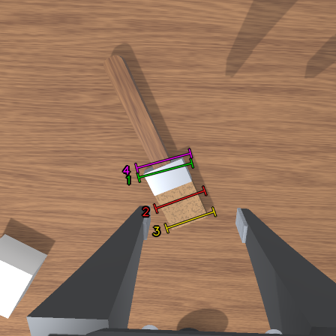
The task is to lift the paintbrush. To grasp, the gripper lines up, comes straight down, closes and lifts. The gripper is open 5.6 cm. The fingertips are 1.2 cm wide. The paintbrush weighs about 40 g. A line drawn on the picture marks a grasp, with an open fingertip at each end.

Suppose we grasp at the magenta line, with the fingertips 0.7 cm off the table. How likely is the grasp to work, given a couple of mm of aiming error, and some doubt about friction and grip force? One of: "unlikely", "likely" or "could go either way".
likely
